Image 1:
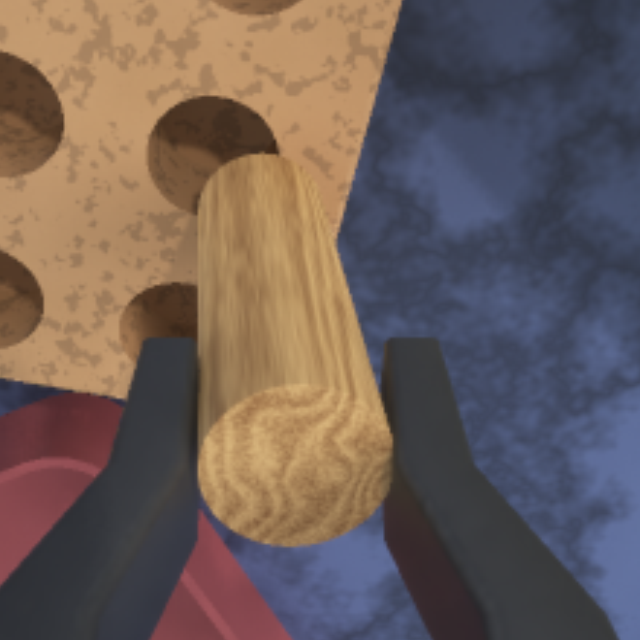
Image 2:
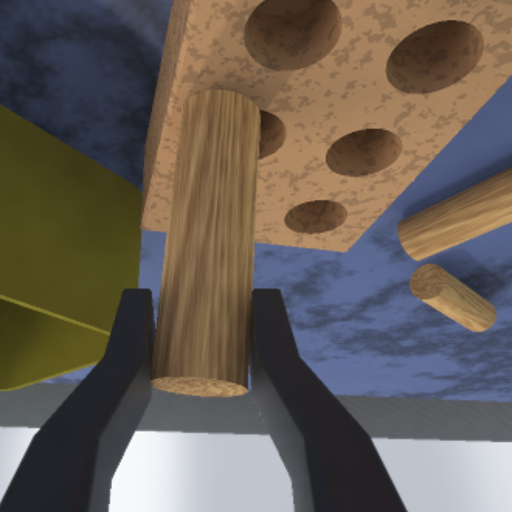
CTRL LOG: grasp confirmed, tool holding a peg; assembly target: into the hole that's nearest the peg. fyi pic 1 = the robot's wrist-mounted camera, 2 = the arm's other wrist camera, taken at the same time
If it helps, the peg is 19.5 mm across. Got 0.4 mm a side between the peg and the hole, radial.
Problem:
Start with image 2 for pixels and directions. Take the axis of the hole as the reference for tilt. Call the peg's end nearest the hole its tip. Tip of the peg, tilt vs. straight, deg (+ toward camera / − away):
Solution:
4°

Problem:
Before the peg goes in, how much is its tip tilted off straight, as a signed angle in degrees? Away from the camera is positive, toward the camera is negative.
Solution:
-4°

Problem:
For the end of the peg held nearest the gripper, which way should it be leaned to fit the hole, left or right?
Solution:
right

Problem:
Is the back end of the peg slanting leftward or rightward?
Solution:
It slants leftward.

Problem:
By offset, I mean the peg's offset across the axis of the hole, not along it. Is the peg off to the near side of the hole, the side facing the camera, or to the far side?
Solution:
near

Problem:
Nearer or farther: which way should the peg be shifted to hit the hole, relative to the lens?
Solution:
Farther

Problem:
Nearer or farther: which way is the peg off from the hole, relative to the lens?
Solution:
Nearer

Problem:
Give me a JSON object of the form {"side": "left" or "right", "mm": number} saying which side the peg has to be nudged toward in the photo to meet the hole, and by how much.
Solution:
{"side": "right", "mm": 6.5}

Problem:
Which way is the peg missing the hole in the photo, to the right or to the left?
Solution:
It's missing it to the left.
